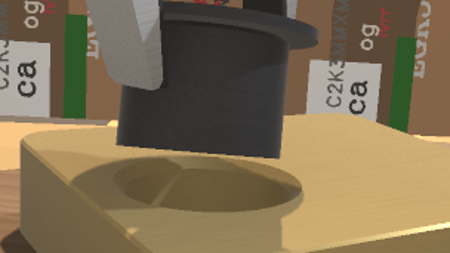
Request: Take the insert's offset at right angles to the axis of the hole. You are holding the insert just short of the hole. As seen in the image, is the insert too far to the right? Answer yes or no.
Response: No
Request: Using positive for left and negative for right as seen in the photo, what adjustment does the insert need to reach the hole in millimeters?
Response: -2.0 mm
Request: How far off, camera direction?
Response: 1.5 mm too far from the camera.
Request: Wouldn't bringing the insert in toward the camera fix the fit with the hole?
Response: Yes
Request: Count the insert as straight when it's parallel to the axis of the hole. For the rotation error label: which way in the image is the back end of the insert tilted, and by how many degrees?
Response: Right, 2°
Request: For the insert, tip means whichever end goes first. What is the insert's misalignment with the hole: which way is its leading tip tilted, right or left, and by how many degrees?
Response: Left, 2 degrees
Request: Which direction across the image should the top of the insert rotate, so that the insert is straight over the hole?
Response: Left
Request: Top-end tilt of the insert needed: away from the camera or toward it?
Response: The top end needs tilting 15° toward the camera.
